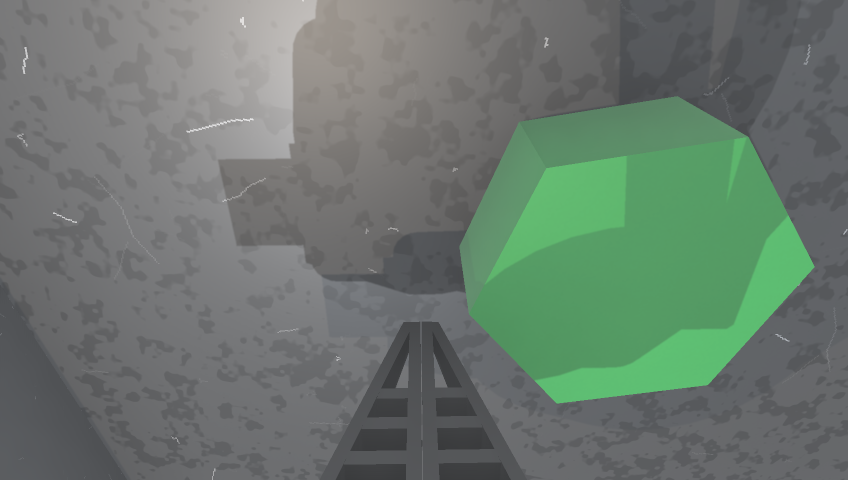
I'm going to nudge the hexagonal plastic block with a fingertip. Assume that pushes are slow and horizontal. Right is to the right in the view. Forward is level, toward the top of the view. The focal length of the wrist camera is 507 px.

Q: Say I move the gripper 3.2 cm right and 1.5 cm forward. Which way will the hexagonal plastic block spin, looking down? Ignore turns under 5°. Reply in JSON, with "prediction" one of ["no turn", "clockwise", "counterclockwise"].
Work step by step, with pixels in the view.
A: The push goes from (420, 329) to (549, 282).
In the view, it goes mostly right.
The center of mass is at (614, 255).
The push's line passes through the center of mass.
Pushing right, through the center of mass, slides it with almost no turn.
Answer: {"prediction": "no turn"}

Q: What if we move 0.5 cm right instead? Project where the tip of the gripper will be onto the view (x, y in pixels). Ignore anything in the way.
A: (441, 329)

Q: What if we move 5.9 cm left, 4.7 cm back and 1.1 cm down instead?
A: (239, 421)

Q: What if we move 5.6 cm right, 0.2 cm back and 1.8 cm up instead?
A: (660, 385)
